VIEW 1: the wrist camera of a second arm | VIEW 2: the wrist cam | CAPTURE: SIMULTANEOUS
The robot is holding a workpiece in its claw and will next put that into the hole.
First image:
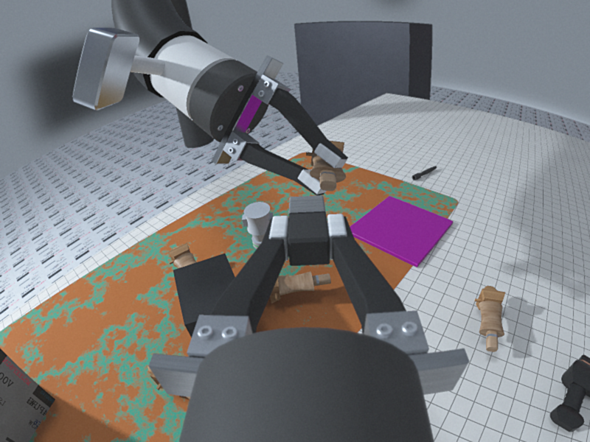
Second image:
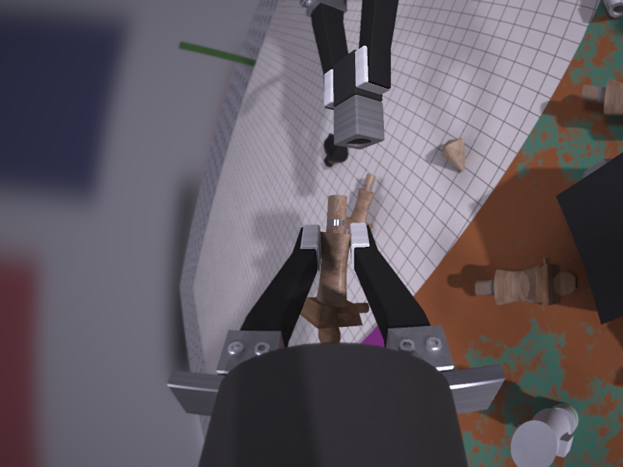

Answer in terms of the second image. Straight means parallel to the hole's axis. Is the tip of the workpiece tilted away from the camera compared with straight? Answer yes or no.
no
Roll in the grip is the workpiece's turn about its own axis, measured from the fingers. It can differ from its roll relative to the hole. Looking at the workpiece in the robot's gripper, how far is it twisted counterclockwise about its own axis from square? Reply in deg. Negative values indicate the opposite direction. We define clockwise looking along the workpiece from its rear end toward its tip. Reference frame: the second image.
-25.5
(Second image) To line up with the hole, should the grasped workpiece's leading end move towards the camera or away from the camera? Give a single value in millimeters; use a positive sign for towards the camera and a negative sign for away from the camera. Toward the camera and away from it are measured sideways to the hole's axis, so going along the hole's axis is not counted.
10.0
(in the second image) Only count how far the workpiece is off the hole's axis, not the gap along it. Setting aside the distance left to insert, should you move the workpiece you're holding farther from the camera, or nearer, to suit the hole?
Nearer
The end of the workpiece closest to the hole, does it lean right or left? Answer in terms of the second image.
It leans right.
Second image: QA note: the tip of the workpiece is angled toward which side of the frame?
Right
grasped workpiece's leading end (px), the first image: (328, 185)
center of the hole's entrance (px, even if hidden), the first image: (307, 208)
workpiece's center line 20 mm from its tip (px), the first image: (327, 173)
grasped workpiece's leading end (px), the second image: (337, 196)
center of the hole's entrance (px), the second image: (358, 142)
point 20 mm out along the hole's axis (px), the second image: (359, 186)
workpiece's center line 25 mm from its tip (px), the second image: (334, 249)
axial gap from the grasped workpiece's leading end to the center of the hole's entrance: 22.9 mm
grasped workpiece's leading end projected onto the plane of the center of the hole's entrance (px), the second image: (337, 148)
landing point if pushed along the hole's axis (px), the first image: (331, 203)
